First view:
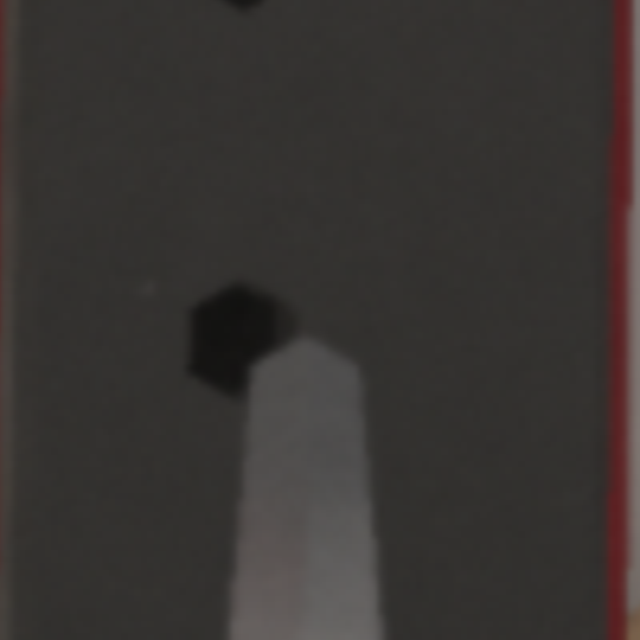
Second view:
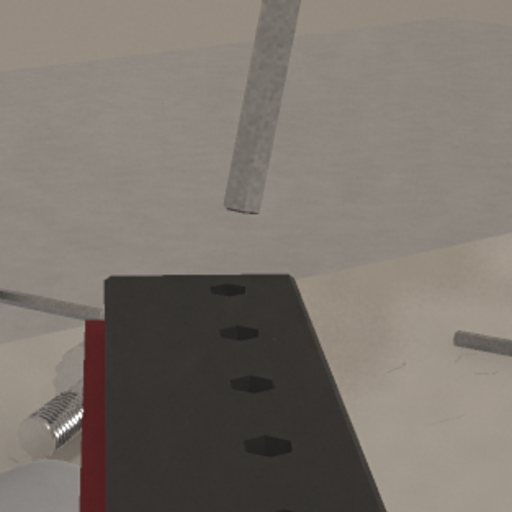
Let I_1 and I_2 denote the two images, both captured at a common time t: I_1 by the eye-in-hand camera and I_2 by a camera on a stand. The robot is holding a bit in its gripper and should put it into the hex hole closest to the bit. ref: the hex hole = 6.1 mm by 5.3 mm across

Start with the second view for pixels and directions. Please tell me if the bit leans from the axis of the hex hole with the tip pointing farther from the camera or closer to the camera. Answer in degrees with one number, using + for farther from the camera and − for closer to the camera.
-9
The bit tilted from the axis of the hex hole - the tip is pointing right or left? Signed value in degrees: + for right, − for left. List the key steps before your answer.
Tip at x=240, y=211
20 mm back along its center line: x=269, y=60
If it were straight, that would be at x=245, y=60
The difference has a component of 25.0 px right
At about 7.78 px/mm, that's 25.0 / 7.78 = 3.2 mm
Its back end leans asin(3.2 / 20) = 9° that way, so its tip points left
Answer: -9
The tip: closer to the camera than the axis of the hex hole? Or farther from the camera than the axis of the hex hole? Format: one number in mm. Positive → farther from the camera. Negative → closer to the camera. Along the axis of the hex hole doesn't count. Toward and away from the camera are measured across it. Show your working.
Tip at x=240, y=211, hex hole at x=239, y=333
Gap along the axis ≈ 16.8 mm
Pushed straight in, it lands at x=237, y=328
Its miss has a component of 4.4 px farther from the camera
Scale that way ≈ 2.48 px/mm
Offset = 4.4 / 2.48 = 1.8 mm
Answer: 1.8
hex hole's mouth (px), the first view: x=242, y=341
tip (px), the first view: x=305, y=395
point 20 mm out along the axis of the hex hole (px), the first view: x=318, y=357
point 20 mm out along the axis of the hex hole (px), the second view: x=243, y=190
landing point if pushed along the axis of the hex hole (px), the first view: x=243, y=378
